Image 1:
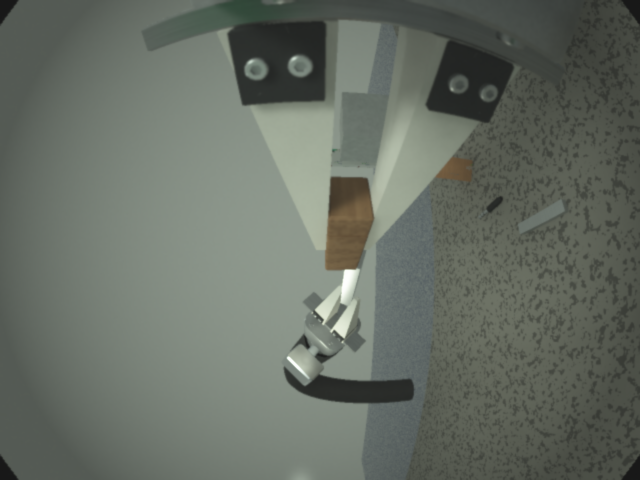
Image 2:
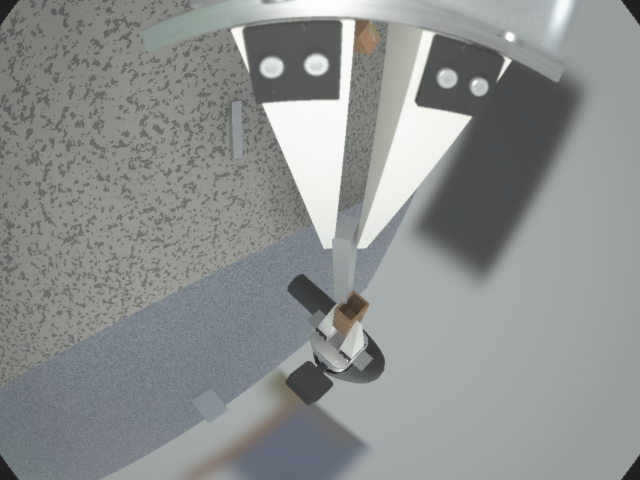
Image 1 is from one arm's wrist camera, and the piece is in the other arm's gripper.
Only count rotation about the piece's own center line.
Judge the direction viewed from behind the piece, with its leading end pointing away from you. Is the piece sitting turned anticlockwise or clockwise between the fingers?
clockwise
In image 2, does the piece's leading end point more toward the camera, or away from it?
away
